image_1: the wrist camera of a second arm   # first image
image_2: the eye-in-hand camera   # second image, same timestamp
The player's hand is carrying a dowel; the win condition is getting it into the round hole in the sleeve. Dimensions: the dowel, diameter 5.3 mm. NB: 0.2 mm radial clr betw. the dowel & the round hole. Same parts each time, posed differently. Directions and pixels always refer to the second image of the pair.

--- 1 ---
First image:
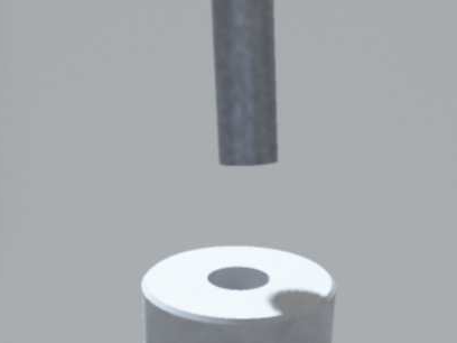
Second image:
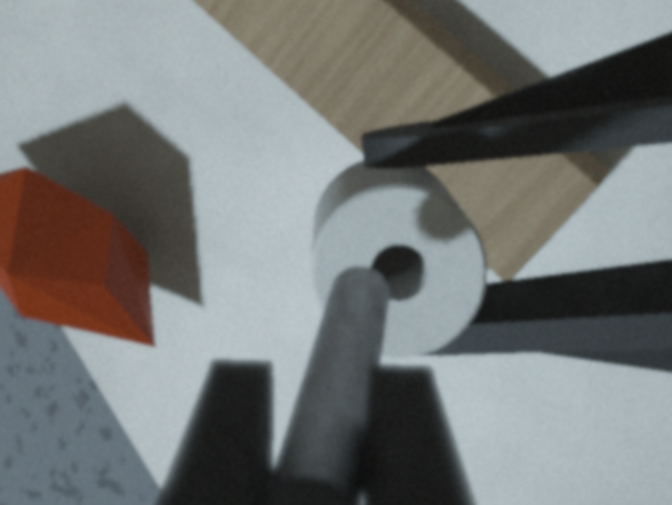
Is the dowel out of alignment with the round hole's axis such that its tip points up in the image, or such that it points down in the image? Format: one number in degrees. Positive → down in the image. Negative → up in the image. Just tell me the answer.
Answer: -4
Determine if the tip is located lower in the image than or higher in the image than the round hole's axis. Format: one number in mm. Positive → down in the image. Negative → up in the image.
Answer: -0.1
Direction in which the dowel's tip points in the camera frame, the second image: [0.11, -0.18, 0.98]

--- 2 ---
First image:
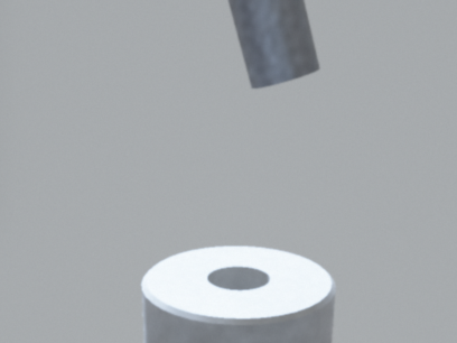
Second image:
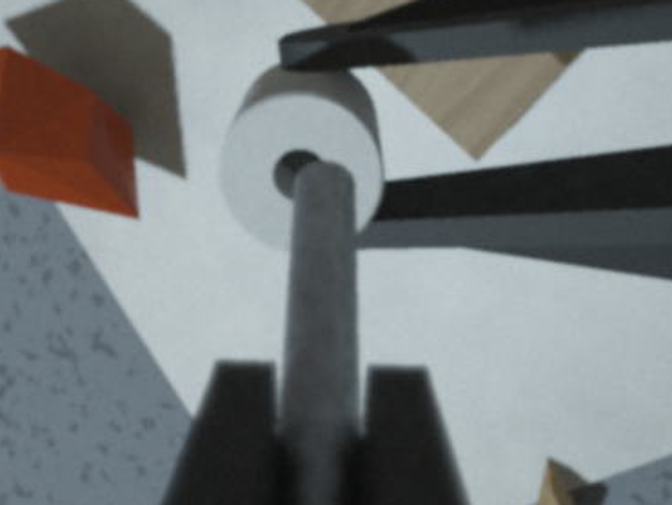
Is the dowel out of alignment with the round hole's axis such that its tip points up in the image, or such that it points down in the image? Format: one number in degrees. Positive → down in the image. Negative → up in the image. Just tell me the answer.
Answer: -17
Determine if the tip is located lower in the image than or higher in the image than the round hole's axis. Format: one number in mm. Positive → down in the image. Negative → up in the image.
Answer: -3.7
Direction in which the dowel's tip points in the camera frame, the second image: [0.03, -0.50, 0.86]
